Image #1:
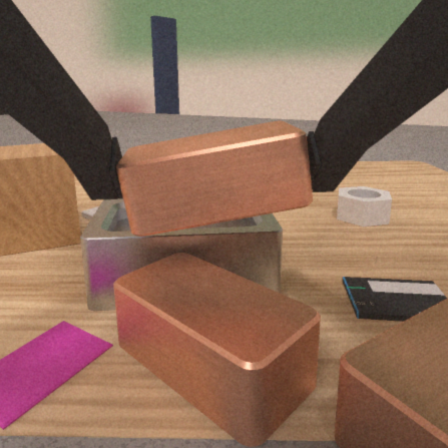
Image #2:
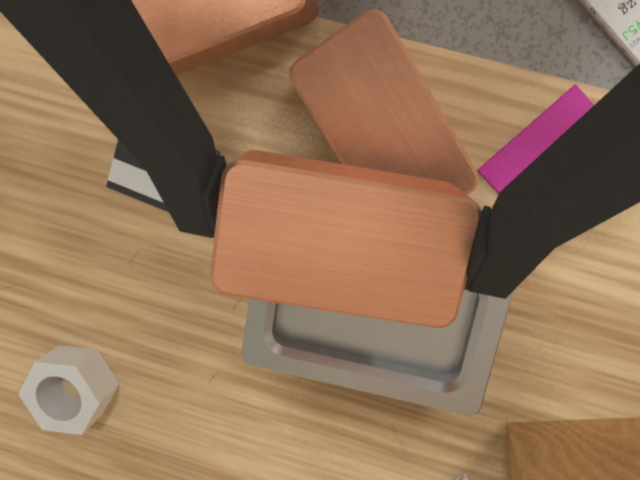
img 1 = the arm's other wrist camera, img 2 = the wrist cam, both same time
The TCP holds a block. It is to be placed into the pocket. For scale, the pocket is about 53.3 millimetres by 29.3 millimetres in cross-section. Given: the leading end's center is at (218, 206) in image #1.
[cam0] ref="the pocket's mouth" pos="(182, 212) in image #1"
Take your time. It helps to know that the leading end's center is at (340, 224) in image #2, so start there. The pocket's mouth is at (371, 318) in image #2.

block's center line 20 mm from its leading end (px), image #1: (208, 143)
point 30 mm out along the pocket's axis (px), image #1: (179, 134)
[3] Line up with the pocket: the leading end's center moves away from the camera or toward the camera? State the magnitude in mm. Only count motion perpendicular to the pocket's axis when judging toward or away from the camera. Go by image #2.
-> away, 25.1 mm
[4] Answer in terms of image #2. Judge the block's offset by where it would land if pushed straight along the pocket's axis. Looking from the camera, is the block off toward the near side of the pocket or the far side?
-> Near side
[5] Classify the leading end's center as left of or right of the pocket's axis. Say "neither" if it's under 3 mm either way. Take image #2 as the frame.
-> left
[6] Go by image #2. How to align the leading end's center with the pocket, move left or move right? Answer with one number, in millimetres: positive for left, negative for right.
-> -14.2
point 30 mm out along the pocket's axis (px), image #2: (362, 370)
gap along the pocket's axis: 10.8 mm
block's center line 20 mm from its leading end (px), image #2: (343, 247)
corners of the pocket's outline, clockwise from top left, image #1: (117, 203), (245, 198), (258, 224), (104, 229)
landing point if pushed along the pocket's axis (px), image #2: (345, 215)
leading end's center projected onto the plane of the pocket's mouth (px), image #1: (219, 239)
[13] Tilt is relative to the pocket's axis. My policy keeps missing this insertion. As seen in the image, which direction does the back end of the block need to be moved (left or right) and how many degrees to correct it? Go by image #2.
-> Left, 8 degrees
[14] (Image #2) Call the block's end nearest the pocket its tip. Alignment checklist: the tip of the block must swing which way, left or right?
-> right
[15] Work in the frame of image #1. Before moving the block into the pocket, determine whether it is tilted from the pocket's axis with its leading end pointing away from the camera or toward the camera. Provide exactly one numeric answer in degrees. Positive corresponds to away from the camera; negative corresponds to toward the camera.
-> 0
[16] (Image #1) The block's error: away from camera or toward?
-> Toward the camera.
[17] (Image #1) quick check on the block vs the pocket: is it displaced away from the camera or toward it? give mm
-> toward the camera, 26.0 mm
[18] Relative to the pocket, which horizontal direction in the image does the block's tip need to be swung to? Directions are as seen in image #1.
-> Left
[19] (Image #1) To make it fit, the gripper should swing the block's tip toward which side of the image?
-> Left
